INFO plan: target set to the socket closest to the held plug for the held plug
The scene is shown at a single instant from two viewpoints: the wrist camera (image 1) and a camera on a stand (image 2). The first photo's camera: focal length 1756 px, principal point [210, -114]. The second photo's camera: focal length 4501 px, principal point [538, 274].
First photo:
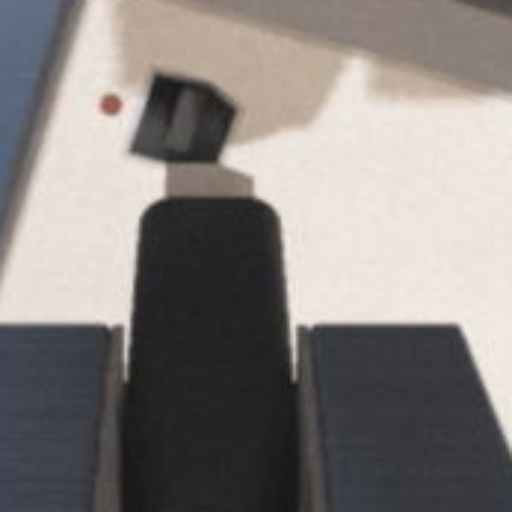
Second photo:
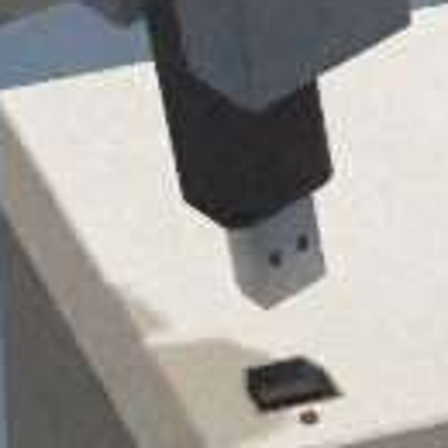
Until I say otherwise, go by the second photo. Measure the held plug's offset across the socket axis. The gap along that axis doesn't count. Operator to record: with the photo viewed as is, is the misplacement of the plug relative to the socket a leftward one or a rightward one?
Leftward
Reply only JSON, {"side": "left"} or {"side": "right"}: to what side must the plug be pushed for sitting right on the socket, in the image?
{"side": "right"}
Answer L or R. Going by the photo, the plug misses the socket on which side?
L
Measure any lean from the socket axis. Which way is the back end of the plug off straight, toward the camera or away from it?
Toward the camera, by 3°.
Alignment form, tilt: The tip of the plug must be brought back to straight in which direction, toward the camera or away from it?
The tip must be brought back 3° toward the camera.
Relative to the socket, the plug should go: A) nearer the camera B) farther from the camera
A
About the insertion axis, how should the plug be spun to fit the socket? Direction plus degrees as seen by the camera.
CW 17°
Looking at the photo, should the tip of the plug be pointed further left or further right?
It should be pointed further left.
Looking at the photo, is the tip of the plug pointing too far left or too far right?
It's pointing too far right.
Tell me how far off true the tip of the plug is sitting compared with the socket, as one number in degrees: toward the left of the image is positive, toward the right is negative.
-8°
